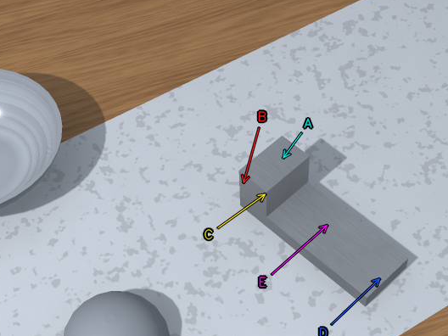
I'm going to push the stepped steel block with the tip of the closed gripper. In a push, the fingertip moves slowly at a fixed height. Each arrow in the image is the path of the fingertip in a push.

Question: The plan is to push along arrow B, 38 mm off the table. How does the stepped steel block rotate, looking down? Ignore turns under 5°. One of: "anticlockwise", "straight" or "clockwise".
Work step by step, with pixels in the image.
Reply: The push goes from (258, 127) to (243, 182).
In the image, it goes mostly down.
The center of mass is at (304, 211). Projected to the push's height, it's at (306, 192).
The push's line passes left of the center of mass.
Pushing down, left of the center of mass, turns it counterclockwise.
Answer: anticlockwise
